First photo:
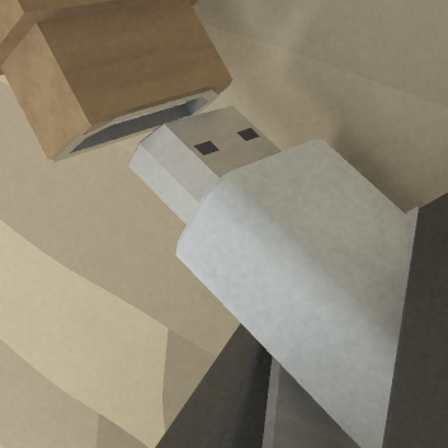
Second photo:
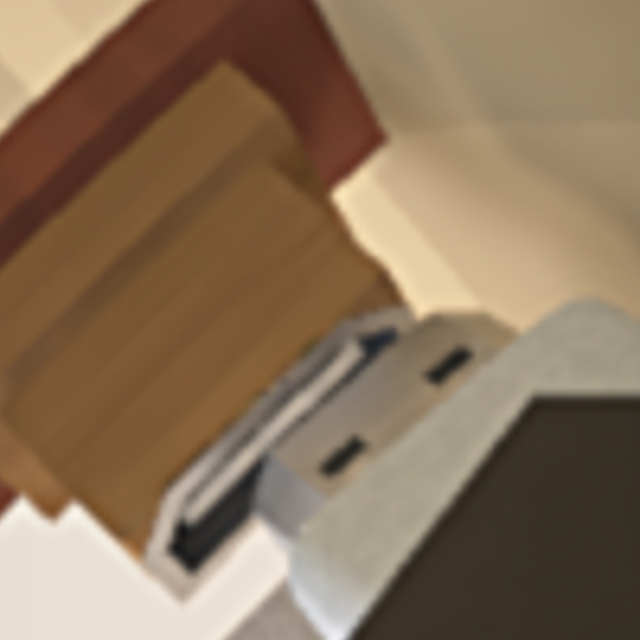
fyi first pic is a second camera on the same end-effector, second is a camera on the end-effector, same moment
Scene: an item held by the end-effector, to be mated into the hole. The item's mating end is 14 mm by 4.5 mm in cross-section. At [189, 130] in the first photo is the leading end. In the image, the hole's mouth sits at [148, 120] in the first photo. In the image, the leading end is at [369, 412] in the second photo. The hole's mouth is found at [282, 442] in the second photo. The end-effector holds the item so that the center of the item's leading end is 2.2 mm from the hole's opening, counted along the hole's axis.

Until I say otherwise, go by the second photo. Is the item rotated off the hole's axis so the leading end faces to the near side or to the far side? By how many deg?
far side, 20.8 deg
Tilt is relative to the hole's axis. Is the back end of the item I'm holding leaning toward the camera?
Yes.
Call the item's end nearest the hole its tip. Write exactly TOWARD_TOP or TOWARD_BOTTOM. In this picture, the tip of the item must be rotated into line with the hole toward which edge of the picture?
TOWARD_TOP
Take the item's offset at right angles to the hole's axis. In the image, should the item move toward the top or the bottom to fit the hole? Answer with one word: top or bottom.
bottom
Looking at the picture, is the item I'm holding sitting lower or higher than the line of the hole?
higher
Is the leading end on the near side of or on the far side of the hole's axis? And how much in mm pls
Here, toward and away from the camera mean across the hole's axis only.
far side, 0.2 mm
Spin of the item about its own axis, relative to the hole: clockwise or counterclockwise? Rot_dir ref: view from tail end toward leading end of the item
clockwise
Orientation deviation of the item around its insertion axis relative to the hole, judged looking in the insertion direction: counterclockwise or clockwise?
clockwise
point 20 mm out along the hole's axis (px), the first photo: [250, 310]
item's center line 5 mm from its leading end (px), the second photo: [426, 452]
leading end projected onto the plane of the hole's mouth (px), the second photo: [339, 385]
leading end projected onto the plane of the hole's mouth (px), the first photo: [178, 110]
